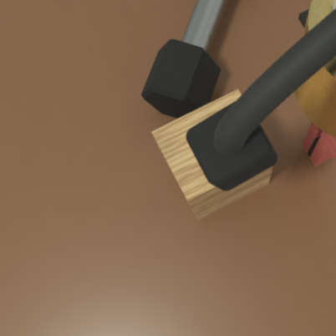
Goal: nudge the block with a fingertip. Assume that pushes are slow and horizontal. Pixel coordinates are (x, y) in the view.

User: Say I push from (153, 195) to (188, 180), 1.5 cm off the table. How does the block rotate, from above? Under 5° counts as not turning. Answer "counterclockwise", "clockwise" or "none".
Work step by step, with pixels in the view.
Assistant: In the view, it goes mostly right.
The center of mass is at (216, 160). Projected to the push's height, it's at (217, 169).
The push's line passes through the center of mass.
Pushing right, through the center of mass, slides it with almost no turn.
Answer: none
